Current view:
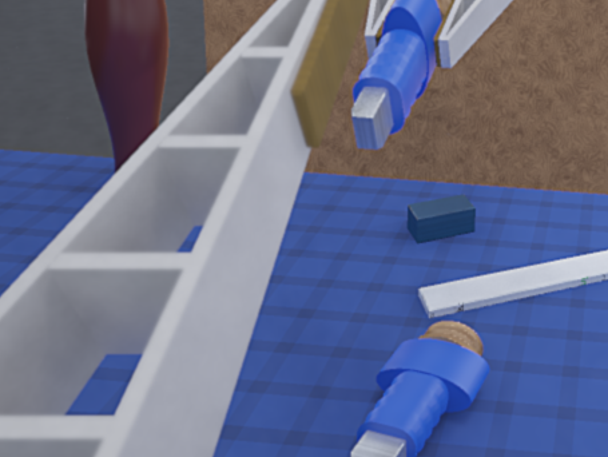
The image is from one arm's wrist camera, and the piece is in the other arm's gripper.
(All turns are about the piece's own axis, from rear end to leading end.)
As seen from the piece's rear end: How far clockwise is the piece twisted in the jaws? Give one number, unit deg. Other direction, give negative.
0
